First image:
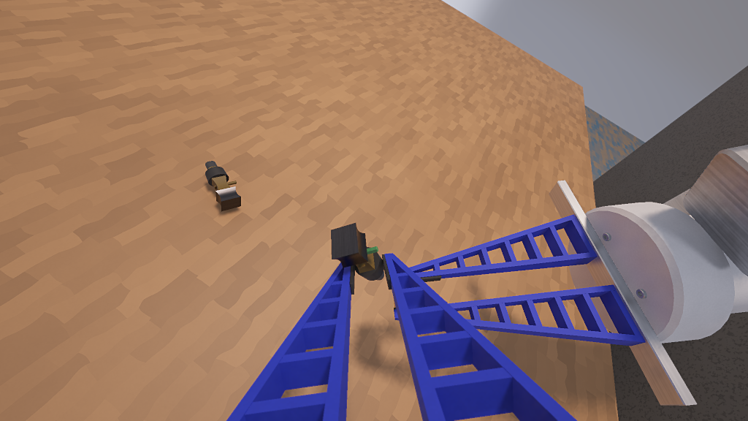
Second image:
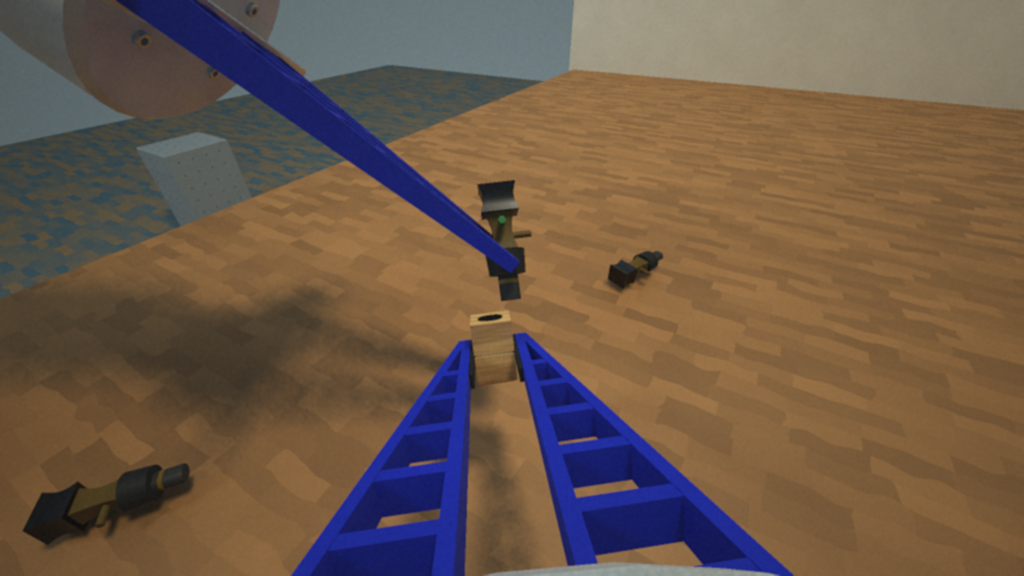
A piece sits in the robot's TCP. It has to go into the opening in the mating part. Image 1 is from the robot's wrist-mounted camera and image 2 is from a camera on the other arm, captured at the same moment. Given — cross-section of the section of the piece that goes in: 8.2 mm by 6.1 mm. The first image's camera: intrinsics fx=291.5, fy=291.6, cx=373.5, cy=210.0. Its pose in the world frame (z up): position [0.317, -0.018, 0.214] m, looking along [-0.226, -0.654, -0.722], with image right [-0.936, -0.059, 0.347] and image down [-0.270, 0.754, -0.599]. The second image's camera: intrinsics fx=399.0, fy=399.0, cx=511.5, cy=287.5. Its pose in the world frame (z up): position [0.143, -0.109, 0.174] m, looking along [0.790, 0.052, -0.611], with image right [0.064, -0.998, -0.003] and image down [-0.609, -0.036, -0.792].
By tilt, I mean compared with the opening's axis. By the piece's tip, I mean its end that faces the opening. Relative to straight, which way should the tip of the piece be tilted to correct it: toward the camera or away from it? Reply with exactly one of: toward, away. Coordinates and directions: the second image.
away
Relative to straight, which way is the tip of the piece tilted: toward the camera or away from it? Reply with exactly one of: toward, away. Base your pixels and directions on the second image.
toward
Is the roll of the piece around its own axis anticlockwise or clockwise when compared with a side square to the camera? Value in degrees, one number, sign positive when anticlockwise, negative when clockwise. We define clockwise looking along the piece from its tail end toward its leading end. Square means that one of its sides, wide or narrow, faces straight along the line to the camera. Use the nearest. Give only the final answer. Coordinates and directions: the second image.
3
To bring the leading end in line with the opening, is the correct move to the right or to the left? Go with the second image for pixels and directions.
Left
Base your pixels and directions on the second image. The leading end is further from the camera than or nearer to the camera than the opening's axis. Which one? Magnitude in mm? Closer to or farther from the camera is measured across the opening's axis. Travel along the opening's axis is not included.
Further, 14.0 mm
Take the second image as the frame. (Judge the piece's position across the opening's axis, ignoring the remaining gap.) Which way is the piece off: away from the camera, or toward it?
away
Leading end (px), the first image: (379, 273)
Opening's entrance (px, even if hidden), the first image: (405, 287)
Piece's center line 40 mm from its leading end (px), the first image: (349, 246)
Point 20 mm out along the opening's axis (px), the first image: (407, 274)
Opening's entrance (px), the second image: (490, 317)
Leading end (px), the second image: (511, 300)
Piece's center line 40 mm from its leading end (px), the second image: (498, 202)
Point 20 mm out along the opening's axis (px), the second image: (483, 264)
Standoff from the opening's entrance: 1.6 mm
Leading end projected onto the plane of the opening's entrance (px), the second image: (511, 303)
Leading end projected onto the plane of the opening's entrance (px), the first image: (379, 274)
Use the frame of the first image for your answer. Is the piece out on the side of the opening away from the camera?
Yes
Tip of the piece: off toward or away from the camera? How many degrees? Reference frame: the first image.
Away, 4°
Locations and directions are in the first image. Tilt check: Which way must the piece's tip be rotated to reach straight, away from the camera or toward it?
The tip must be rotated 4° toward the camera.
